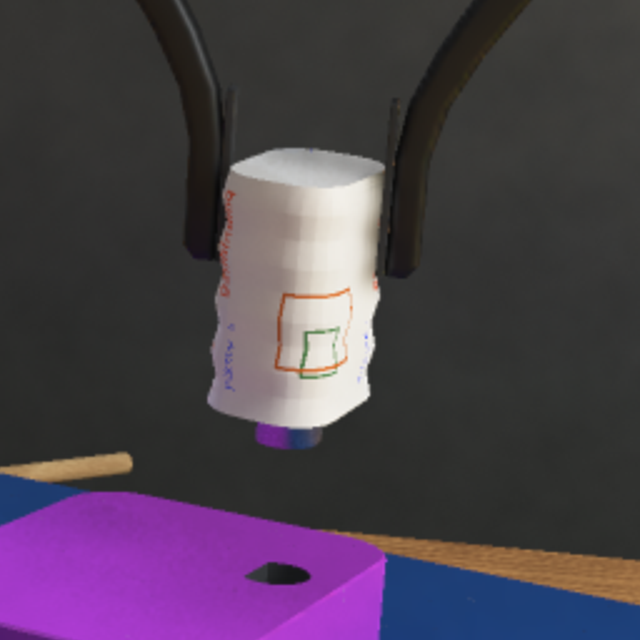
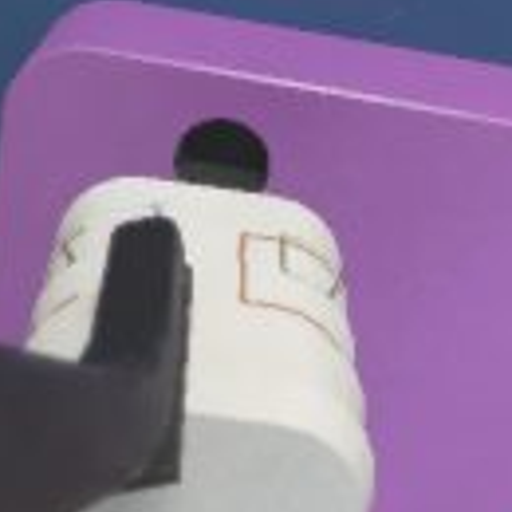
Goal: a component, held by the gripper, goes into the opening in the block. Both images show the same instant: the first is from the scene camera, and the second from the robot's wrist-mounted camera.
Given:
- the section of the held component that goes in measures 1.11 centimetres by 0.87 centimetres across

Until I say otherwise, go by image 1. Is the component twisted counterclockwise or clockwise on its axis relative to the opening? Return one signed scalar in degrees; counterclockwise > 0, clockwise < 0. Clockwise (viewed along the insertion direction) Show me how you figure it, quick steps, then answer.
Across its tip, its midline runs from (262, 431) to (310, 443)
Matched to the opening, that would run from (262, 431) to (310, 443)
So it's rolled about 0°
Answer: 0
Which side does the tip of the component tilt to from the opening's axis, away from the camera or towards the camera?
Away
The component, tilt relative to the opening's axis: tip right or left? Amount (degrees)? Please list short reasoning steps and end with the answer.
Tip at (286, 437)
30 mm back along its center line: (302, 252)
If it were straight, that would be at (301, 248)
The difference has a component of 1.2 px right
At about 6.51 px/mm, that's 1.2 / 6.51 = 0.2 mm
Its back end leans asin(0.2 / 30) = 0° that way
Answer: 0°
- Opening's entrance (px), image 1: (275, 573)
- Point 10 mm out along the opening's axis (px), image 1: (279, 513)
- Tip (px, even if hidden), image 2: (196, 254)
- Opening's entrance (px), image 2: (222, 163)
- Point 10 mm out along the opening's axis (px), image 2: (211, 201)
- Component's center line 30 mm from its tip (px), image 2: (184, 424)
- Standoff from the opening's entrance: 22.4 mm
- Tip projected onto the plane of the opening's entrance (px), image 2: (220, 163)
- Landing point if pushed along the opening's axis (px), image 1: (275, 573)
